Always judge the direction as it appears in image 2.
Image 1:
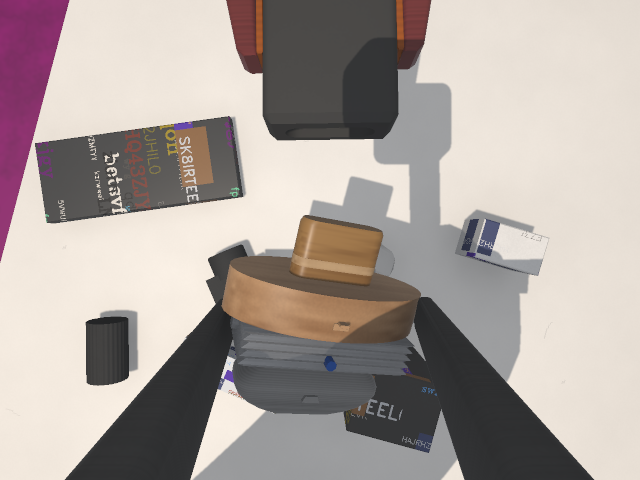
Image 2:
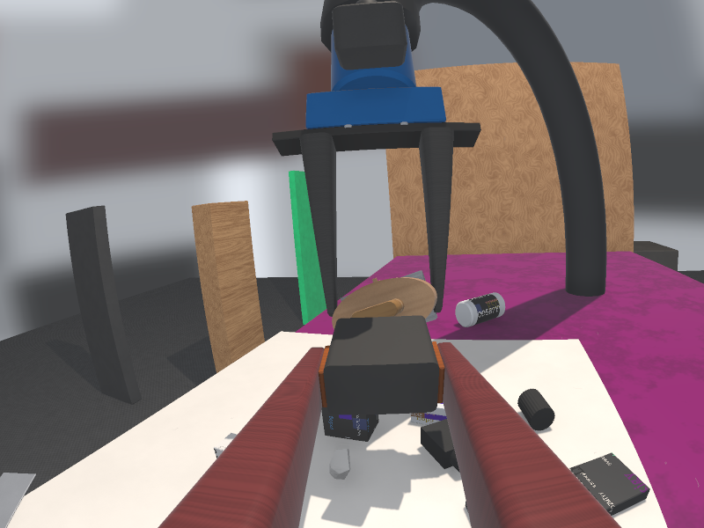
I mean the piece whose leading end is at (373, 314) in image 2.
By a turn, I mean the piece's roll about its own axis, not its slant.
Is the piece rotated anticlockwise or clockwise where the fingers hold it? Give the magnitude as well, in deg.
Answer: 17 degrees anticlockwise
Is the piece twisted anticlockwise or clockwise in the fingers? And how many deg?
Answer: 17 degrees anticlockwise
